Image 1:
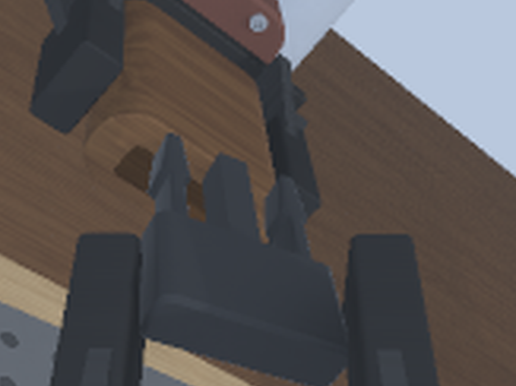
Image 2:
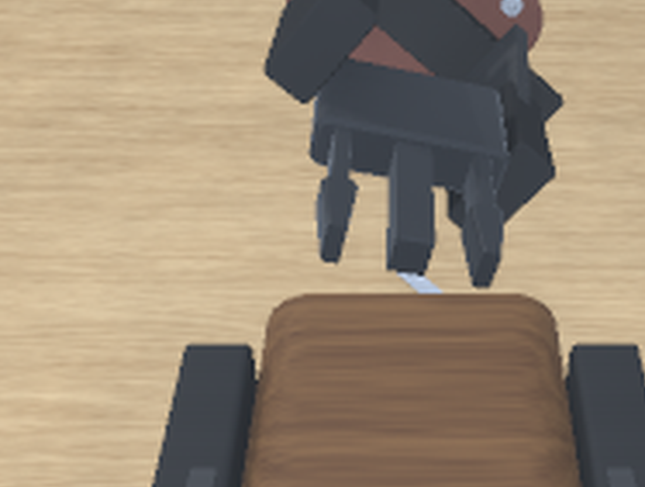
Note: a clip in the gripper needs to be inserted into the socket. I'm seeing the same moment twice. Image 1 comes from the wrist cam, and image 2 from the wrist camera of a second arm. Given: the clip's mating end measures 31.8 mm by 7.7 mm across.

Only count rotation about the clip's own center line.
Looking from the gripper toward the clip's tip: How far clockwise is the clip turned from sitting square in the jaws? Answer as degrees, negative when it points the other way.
27.7
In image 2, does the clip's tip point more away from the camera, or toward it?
Toward
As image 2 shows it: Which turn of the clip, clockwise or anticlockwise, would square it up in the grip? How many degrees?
Clockwise, 27.7 deg
